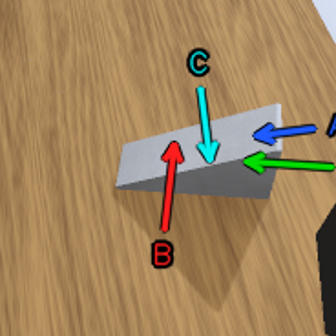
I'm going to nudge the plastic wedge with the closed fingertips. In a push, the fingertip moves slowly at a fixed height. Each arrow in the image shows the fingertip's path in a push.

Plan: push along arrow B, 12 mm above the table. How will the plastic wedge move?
It slides, and turns clockwise by about 40° (seen from above).
